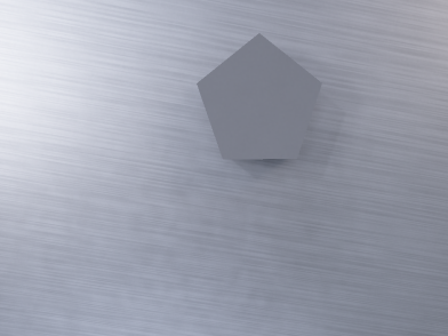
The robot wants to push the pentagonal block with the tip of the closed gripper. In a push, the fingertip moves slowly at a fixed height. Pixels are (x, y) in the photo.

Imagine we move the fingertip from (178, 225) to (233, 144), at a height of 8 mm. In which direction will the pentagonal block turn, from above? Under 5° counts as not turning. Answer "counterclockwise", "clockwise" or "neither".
neither
